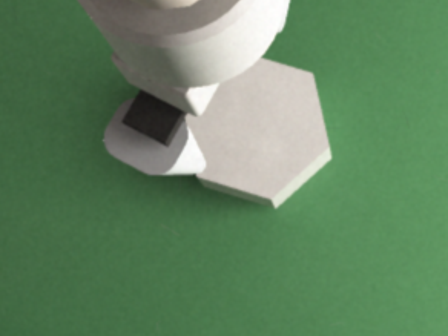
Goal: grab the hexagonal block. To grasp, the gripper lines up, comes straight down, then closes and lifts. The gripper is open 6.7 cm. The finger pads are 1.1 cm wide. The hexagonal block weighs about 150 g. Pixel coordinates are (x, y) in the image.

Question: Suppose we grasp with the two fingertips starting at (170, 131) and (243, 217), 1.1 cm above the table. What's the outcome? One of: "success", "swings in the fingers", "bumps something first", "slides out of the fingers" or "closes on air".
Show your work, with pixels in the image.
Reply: Way in: clear.
The fingers overlap it by 2.2 cm from their tips.
They meet a corner or a slope.
That's too steep for friction to hold.
Answer: slides out of the fingers
